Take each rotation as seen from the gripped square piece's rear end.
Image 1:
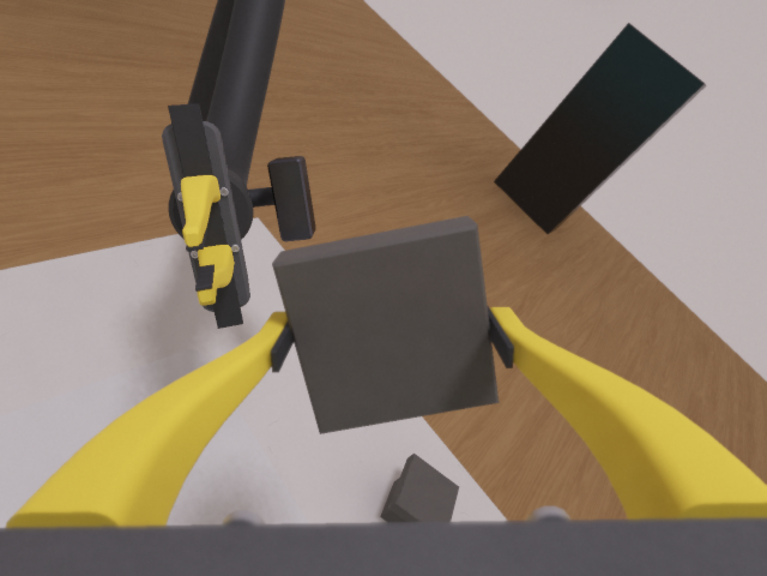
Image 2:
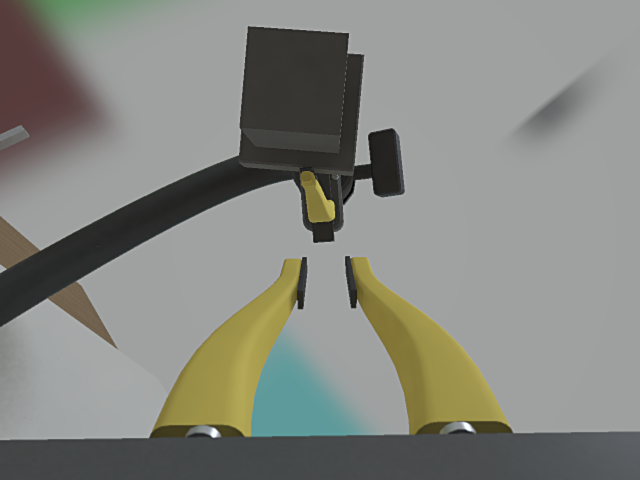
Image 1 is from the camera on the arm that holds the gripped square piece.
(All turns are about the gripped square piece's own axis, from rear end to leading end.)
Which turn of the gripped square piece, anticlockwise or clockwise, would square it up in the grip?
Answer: Clockwise

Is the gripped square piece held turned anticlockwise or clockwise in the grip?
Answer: Anticlockwise
